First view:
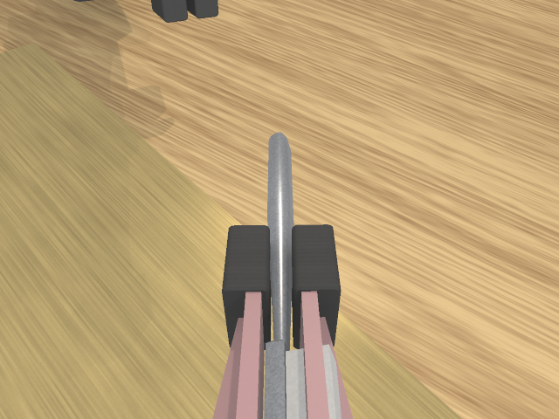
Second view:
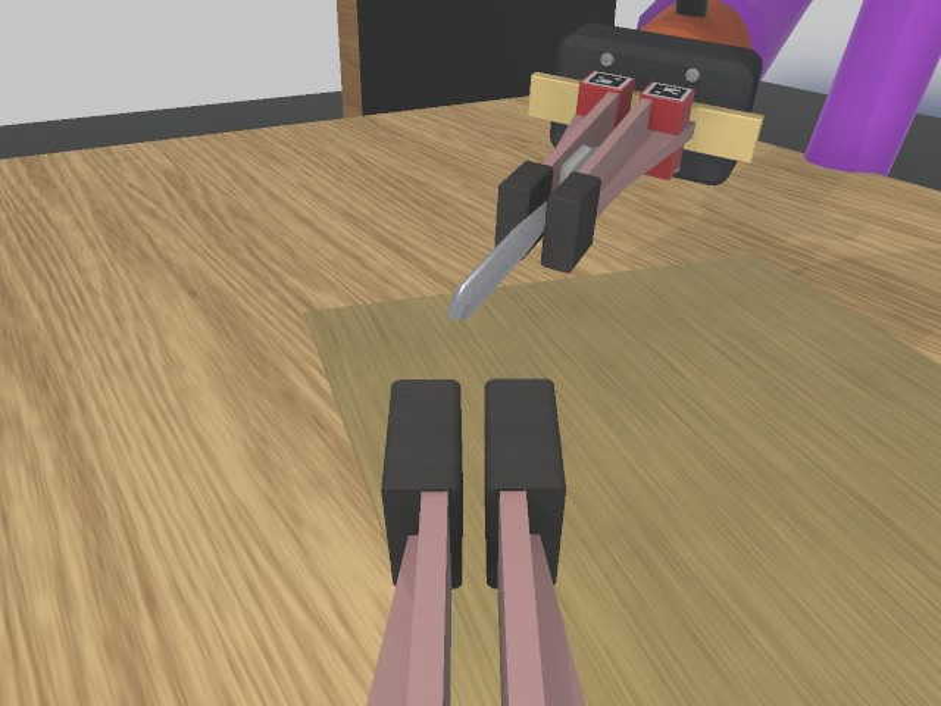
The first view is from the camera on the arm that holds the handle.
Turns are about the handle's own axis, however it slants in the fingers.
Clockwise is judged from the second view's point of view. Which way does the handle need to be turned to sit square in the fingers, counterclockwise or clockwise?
Counterclockwise

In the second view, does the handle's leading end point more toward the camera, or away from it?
Toward

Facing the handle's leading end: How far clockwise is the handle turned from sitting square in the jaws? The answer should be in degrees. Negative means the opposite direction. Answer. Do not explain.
+15

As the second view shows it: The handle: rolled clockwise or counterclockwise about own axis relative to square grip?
Clockwise
